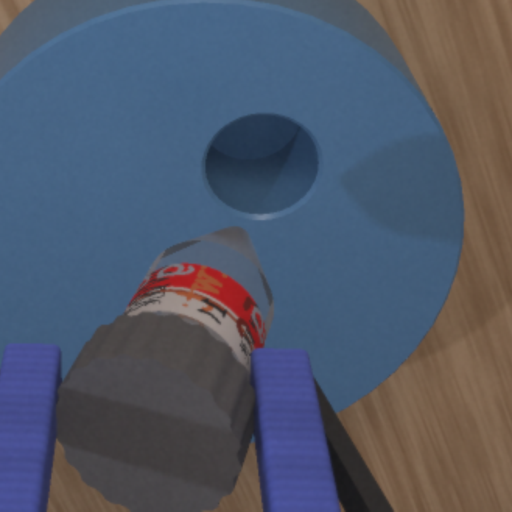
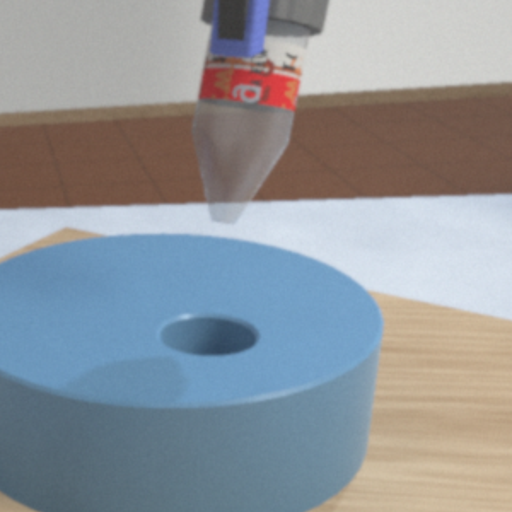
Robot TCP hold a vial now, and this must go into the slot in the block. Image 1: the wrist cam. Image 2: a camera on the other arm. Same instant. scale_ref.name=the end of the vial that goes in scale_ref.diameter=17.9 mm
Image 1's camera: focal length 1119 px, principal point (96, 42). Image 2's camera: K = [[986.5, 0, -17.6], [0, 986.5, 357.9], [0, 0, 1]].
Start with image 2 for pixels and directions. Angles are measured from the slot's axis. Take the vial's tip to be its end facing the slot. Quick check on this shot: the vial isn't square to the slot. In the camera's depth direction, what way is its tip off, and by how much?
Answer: Toward the camera, 17°
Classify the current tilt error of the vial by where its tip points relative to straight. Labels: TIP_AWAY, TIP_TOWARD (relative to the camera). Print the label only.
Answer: TIP_TOWARD
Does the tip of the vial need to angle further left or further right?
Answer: Further right
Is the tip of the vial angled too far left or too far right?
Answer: Too far left
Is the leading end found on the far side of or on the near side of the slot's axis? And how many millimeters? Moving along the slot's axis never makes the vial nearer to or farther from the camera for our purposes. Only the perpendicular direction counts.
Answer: 5.9 mm to the far side
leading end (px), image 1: (236, 239)
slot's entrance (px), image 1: (262, 167)
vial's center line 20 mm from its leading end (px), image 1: (201, 314)
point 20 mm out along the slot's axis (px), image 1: (277, 233)
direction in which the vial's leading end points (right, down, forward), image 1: [0.34, -0.35, 0.88]
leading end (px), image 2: (223, 222)
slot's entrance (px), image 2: (207, 333)
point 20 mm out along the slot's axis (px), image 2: (212, 237)
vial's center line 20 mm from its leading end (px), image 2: (243, 116)
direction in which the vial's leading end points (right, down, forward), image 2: [-0.14, 0.97, 0.20]
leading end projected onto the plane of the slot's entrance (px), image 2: (217, 321)
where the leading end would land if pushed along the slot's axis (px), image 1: (224, 169)
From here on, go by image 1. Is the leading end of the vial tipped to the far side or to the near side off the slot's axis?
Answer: far side
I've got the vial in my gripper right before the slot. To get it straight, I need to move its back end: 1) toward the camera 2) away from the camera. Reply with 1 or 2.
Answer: 2
